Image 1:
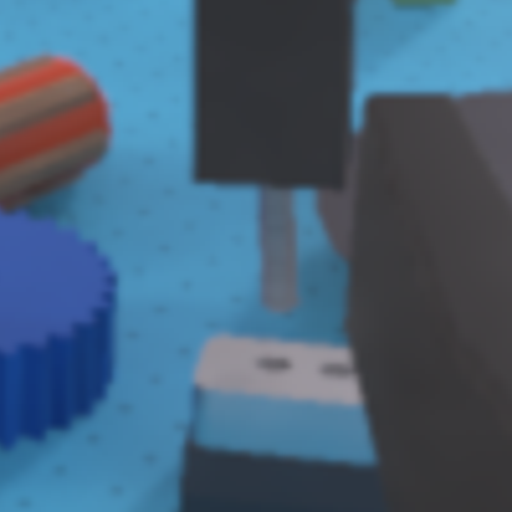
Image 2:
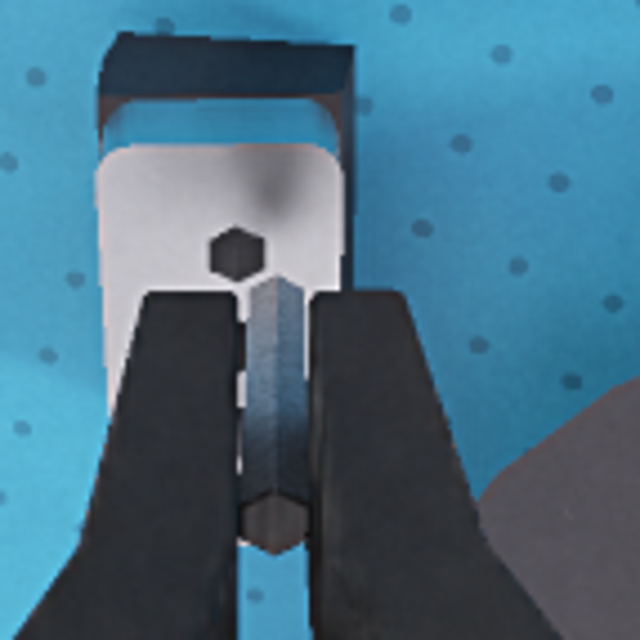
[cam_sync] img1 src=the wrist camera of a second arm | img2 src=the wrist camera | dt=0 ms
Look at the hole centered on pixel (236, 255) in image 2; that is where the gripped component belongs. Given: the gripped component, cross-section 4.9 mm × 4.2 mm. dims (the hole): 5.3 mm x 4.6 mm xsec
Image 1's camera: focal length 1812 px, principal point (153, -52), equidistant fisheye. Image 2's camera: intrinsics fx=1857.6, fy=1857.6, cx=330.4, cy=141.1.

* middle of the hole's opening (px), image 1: (273, 364)
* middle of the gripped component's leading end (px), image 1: (280, 306)
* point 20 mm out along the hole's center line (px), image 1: (286, 222)
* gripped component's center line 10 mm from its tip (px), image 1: (277, 236)
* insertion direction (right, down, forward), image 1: [-0.06, 0.98, 0.17]
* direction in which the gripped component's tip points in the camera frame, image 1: [0.05, 0.98, 0.17]
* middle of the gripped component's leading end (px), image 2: (276, 302)
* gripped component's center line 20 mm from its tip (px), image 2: (275, 430)
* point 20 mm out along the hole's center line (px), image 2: (236, 399)
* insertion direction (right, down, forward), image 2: [-0.04, -0.44, 0.90]
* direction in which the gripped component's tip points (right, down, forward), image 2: [-0.02, -0.34, 0.94]
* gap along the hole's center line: 7 mm
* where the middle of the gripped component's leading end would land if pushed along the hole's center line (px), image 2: (274, 255)
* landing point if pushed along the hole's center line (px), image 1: (275, 355)
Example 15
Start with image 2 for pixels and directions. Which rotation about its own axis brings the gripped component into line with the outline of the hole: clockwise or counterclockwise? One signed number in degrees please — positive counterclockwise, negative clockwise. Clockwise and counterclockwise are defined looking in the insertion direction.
1.1
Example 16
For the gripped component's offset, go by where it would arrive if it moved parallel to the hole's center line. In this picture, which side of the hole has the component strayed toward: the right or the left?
It has strayed toward the right.
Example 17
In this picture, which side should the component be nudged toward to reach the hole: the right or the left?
It should be nudged toward the left.
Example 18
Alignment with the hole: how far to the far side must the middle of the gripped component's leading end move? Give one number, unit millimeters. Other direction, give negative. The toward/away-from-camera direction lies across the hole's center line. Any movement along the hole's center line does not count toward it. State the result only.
0
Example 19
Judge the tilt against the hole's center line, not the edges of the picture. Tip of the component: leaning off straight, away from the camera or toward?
Away
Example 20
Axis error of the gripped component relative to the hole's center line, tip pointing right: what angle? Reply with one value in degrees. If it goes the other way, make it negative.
1.2
